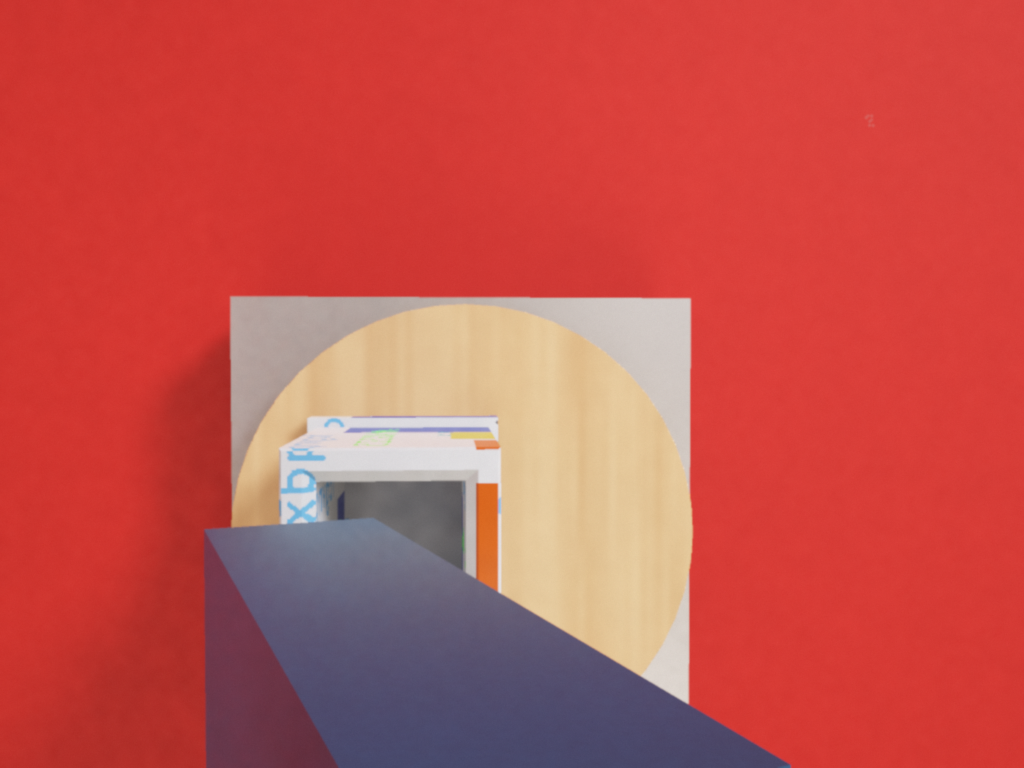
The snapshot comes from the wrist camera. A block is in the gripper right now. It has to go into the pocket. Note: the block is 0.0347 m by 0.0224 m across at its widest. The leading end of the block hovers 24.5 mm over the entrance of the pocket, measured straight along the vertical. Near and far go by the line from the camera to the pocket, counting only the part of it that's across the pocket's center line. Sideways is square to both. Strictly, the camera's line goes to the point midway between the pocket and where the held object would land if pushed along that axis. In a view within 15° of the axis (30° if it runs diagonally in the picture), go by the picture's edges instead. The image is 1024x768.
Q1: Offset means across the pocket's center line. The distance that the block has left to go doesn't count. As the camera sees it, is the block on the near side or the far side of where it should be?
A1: the far side
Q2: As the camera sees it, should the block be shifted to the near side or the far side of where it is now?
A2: the near side
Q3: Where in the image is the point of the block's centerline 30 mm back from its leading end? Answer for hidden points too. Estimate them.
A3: (341, 730)
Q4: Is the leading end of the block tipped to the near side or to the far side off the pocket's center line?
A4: far side
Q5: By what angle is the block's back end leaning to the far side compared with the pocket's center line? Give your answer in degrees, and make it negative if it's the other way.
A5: -7
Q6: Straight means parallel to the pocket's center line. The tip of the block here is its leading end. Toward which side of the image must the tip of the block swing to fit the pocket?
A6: Right
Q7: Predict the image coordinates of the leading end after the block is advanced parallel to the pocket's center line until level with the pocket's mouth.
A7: (316, 603)
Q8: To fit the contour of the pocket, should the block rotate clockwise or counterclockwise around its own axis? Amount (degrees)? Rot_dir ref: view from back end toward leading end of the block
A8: 0°
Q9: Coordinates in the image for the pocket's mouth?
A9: (391, 595)
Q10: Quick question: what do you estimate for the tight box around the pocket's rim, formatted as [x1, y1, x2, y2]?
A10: [314, 482, 466, 709]
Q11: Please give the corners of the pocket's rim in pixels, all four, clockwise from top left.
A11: (314, 483), (466, 482), (466, 706), (315, 709)
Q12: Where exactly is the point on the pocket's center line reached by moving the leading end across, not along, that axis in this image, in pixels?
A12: (380, 641)
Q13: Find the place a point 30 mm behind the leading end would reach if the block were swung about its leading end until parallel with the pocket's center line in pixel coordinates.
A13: (243, 740)
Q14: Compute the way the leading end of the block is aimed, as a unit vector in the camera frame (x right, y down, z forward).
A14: [-0.39, -0.02, 0.92]
